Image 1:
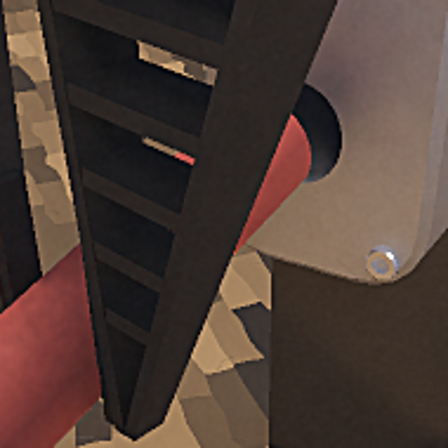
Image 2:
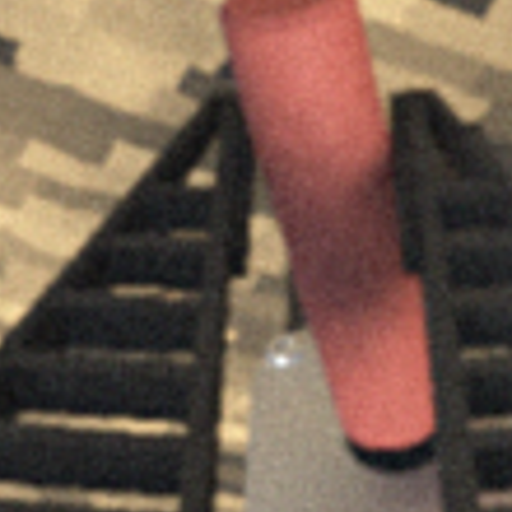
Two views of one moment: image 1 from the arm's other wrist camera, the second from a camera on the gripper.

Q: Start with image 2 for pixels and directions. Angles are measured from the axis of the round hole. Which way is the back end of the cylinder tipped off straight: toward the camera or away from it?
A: The back end is tipped away from the camera.
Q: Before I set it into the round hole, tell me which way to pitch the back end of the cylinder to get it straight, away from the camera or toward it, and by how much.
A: Toward the camera by 8°
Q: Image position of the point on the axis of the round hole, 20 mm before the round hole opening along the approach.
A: x=363, y=342
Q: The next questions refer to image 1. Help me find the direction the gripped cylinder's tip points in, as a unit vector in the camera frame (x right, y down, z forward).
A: [0.53, -0.68, 0.51]
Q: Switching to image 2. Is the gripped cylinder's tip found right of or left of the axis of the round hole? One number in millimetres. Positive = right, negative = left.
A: 0
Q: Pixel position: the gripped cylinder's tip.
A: x=394, y=411
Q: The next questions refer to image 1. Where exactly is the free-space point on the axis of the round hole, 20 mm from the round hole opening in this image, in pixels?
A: x=217, y=194
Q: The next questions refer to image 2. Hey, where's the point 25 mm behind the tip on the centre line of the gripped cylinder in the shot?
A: x=354, y=266
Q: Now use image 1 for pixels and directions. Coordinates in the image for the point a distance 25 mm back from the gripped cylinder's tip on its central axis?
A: x=158, y=250
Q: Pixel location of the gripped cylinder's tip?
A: x=270, y=140
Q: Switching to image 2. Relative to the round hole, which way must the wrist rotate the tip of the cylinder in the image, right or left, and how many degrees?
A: Right, 4 degrees
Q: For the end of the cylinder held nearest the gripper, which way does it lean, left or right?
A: right
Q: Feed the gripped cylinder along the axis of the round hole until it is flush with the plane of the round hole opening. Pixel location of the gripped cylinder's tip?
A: x=403, y=434
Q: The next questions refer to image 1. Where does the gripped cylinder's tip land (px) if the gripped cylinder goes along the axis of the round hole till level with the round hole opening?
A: x=291, y=123
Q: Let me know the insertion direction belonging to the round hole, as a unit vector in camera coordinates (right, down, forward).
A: [0.50, -0.59, 0.64]
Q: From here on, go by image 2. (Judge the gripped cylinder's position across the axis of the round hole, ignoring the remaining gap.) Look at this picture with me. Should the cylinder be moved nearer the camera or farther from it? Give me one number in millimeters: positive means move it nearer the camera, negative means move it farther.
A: -1 mm
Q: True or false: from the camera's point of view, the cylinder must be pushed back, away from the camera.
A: True
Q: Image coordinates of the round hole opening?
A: x=399, y=428
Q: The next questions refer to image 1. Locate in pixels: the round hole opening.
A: x=294, y=132
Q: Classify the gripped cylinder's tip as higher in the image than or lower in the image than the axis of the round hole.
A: higher
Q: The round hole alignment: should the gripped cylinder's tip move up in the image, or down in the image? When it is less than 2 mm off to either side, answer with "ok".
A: ok
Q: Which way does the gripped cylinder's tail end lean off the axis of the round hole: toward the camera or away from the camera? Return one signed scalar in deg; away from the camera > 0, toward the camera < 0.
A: 8
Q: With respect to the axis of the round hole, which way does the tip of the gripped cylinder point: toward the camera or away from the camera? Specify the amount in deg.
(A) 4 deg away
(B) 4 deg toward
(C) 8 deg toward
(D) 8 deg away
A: C
